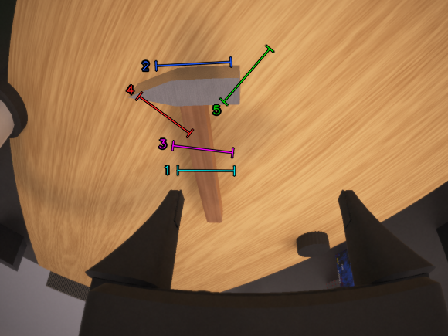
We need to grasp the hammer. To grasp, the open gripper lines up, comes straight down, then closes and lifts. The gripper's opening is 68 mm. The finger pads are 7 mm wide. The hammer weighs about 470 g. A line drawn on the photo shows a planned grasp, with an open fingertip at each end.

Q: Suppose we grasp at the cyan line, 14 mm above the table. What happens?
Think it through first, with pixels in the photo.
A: Open fingertips: [177, 170] and [234, 170]
Way in: clear.
The fingers overlap it by 6 mm from their tips.
Width at the pads: 22 mm
Once gripped, the pads press on it head-on.
Weight: about 470 g
Center of mass: [195, 98], 97 mm horizontally from the middle of where it's gripped
That's more twist than the pads can resist.
Answer: It swings in the fingers, since they grip too far from its center of mass.
